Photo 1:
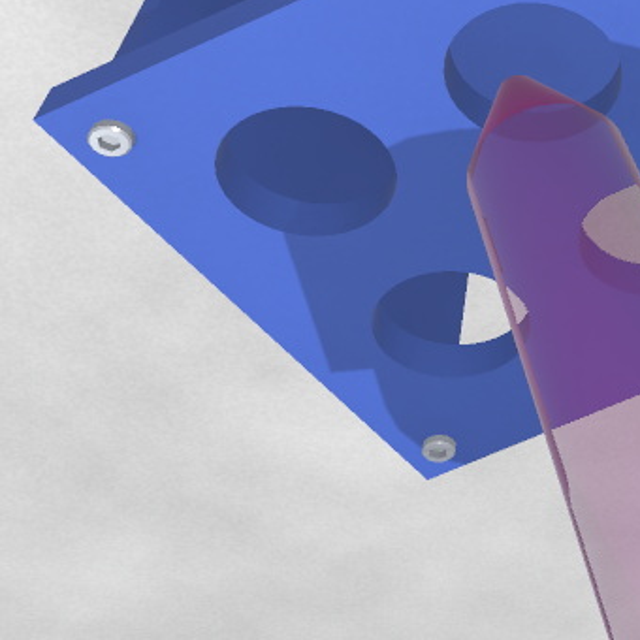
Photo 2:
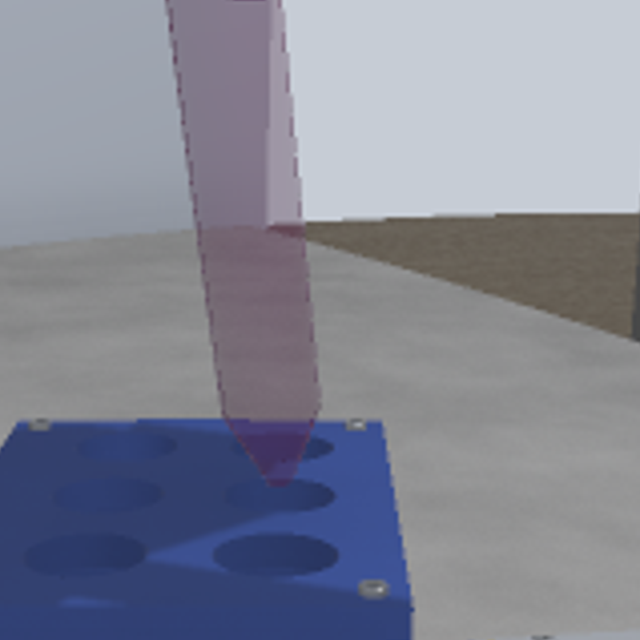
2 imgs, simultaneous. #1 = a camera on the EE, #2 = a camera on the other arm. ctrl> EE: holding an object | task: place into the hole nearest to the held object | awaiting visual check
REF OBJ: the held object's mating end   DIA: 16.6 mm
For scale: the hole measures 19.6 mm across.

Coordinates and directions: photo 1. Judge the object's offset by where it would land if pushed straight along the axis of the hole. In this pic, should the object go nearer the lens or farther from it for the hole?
Nearer

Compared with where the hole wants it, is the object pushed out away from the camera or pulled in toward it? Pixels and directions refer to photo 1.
Pushed out

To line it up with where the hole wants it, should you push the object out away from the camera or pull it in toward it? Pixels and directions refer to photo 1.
Pull in

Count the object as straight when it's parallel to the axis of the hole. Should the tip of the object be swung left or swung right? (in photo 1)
It should be swung right.

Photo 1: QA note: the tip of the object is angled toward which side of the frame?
Left

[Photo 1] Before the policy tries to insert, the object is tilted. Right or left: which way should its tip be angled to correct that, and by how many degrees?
Right, 15.5 degrees

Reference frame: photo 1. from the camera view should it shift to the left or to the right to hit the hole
to the right
